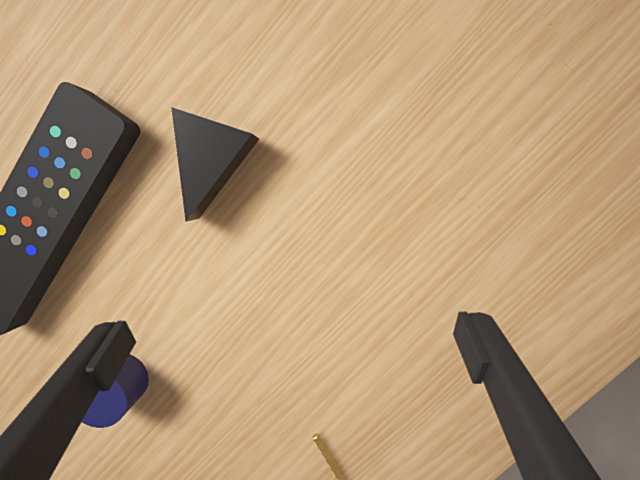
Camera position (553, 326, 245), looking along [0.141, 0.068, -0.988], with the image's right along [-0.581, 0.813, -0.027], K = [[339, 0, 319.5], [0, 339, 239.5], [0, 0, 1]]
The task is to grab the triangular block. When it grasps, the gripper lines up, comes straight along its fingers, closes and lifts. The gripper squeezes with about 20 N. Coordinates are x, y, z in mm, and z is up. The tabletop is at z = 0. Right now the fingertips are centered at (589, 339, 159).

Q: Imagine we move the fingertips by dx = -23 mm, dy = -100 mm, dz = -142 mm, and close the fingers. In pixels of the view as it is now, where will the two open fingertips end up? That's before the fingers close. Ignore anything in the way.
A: (144, 128) and (276, 122)

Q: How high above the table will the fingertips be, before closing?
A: 18 mm

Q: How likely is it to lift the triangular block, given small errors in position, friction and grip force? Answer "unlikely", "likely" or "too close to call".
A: likely

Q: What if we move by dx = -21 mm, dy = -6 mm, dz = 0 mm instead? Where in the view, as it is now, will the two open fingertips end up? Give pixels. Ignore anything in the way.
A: (153, 258) and (488, 247)

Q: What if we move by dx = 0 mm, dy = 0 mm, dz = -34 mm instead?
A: (185, 292) and (420, 285)
